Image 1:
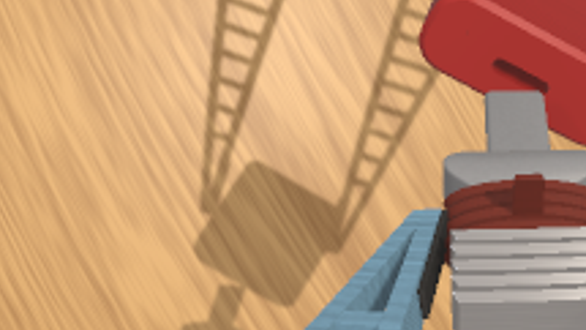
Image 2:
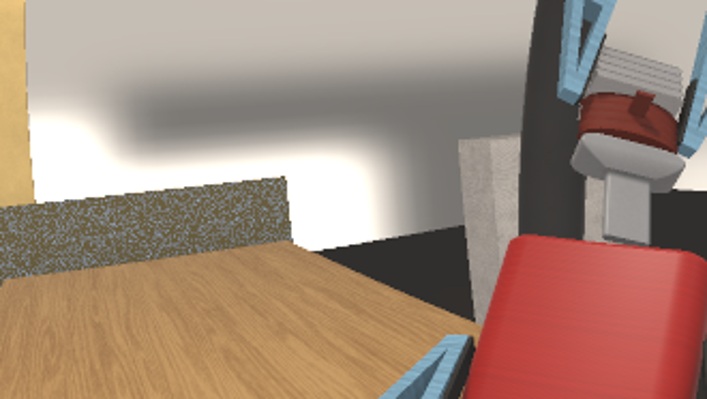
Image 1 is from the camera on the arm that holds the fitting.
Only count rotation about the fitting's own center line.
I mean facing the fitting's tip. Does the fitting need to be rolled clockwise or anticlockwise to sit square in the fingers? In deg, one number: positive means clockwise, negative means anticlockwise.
6.7
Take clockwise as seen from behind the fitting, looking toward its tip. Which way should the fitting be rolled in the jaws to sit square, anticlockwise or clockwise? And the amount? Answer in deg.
anticlockwise, 6.7°
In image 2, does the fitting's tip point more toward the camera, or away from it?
toward
